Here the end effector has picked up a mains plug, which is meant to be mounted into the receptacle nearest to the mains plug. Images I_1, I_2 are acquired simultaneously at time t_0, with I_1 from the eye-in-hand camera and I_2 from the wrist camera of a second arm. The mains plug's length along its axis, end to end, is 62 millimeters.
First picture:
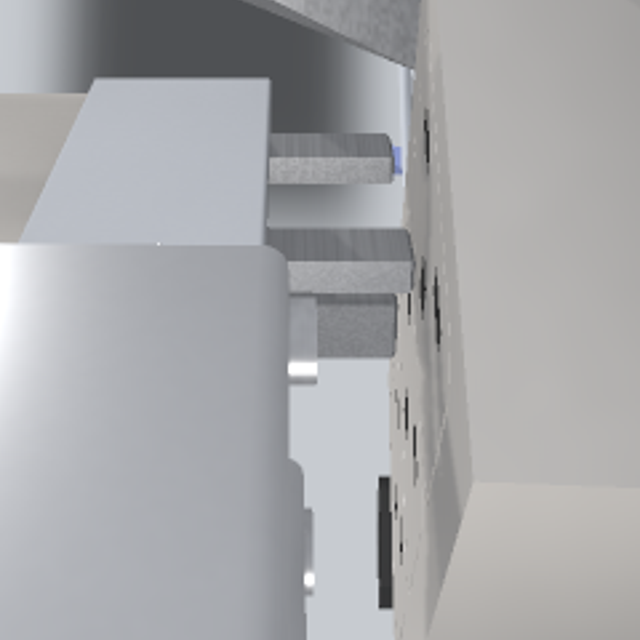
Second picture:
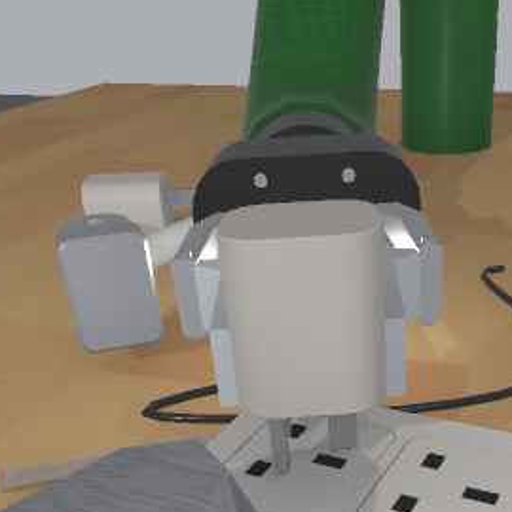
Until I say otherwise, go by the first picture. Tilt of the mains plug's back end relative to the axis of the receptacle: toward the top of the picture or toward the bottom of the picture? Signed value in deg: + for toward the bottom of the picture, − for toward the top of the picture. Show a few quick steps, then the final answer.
Leading end at x=398, y=271
10 mm back along its center line: x=318, y=270
If it were straight, that would be at x=318, y=268
The difference has a component of 2.0 px toward the bottom of the picture
At about 8.41 px/mm, that's 2.0 / 8.41 = 0.2 mm
Its back end leans asin(0.2 / 10) = 1° that way, so its leading end points toward the top of the picture
Answer: 1
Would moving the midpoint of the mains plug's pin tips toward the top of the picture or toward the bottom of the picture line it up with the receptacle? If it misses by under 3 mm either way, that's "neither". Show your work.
Leading end at x=398, y=271, receptacle at x=426, y=258
Gap along the axis ≈ 3.3 mm
Pushed straight in, it lands at x=424, y=271
Its miss has a component of 13.9 px toward the bottom of the picture
Scale that way ≈ 8.52 px/mm
Offset = 13.9 / 8.52 = 1.6 mm
Answer: neither
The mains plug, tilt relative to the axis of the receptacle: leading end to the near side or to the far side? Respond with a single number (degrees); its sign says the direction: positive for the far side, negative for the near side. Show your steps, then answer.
If it were straight, the mains plug would be seen about 87° from end-on
It's seen about 84° from end-on
Its back end leans 87 - 84 = 3° to the near side, so its leading end points to the far side
Answer: 3
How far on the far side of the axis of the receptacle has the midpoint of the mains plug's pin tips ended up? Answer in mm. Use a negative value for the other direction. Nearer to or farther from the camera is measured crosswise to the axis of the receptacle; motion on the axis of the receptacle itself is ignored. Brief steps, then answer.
The first picture: leading end at x=398, y=271, receptacle at x=426, y=258
The second picture: leading end at x=317, y=448, receptacle at x=306, y=455
Let g be the gap along the axis, d the offset away from the first picture's camera, and s the offset downward in the first picture
s ≈ 1.6 mm
In the first picture it looks 3.5 mm out along the axis: 1.0 g + 0.08 d = 3.5
In the second picture it looks 3.2 mm across the axis (right is positive): 0.55 d + 0.83 s = 3.2
Solving: g = 3.2 mm, d = 3.4 mm
Answer: 3.4
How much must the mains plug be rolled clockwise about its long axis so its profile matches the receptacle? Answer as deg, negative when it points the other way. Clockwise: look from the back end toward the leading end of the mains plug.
27
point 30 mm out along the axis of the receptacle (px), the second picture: x=299, y=359
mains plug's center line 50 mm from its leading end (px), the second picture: x=303, y=268
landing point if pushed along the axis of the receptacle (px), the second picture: x=317, y=458
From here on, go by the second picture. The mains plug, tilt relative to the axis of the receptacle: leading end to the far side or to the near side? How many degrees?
near side, 4°
